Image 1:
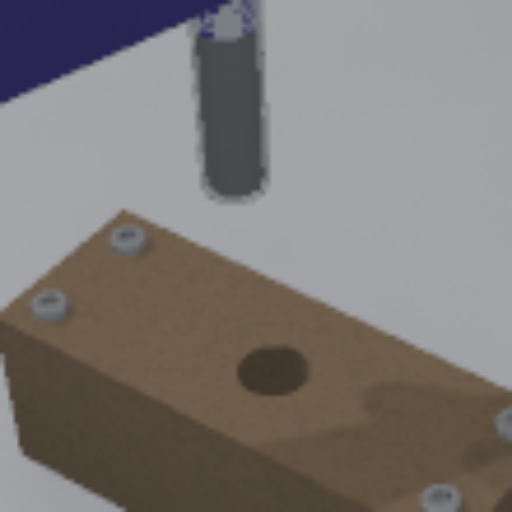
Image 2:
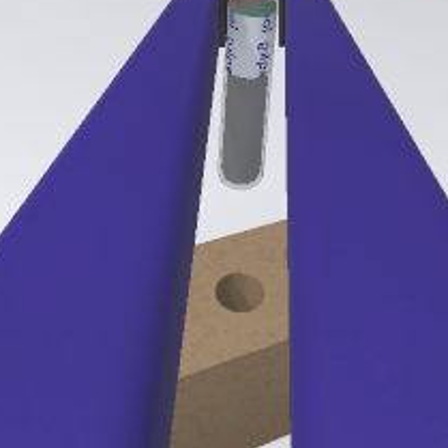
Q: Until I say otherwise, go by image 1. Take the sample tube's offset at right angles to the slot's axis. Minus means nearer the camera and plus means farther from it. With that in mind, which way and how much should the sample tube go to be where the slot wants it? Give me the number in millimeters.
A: -1.5 mm
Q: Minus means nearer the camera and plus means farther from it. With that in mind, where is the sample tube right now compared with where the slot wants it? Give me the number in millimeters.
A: +1.5 mm
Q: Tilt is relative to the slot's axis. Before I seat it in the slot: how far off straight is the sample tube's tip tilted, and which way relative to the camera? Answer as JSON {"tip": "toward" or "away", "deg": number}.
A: {"tip": "toward", "deg": 2}
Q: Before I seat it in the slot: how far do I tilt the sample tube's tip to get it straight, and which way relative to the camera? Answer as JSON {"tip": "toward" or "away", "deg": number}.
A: {"tip": "away", "deg": 2}
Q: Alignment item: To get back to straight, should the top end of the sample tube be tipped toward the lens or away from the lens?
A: The top end should be tipped 2° toward the lens.
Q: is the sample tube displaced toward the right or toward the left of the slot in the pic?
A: toward the left
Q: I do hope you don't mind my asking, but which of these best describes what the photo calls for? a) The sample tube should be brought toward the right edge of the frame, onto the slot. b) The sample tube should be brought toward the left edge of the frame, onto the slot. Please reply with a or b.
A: a
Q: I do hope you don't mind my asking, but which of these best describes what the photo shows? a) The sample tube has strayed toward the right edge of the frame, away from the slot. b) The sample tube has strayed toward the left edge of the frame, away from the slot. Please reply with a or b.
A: b
